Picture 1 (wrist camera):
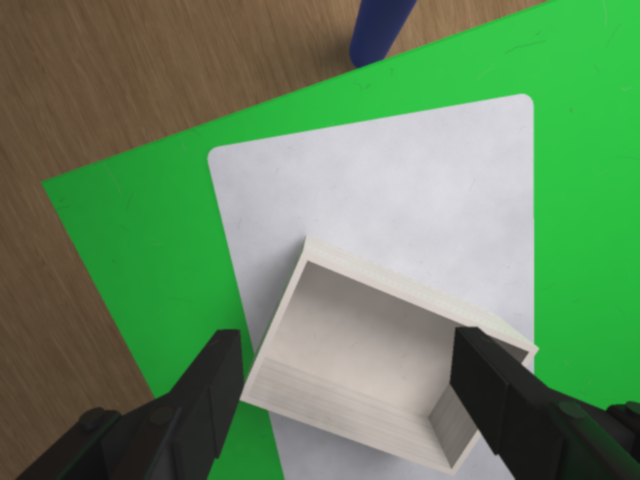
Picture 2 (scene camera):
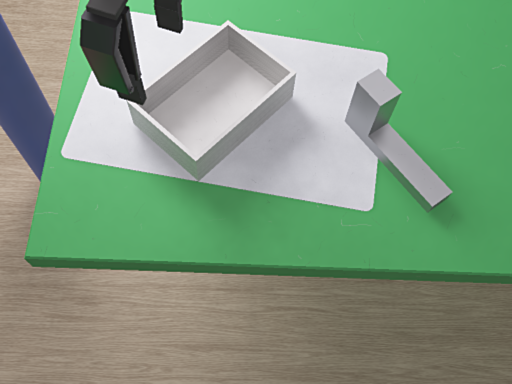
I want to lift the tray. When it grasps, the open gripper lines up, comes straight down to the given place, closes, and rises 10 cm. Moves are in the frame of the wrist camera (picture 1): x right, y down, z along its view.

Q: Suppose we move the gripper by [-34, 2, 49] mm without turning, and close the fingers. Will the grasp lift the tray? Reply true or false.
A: false

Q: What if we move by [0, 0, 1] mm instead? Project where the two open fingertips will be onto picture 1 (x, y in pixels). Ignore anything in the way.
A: [243, 356] and [450, 354]

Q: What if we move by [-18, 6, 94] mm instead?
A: [253, 311] and [364, 310]

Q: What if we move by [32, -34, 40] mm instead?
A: [327, 257] and [479, 256]

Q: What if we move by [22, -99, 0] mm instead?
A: [301, 87] and [510, 86]

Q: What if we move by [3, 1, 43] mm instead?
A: [271, 325] and [420, 324]

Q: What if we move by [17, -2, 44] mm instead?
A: [297, 319] and [445, 318]
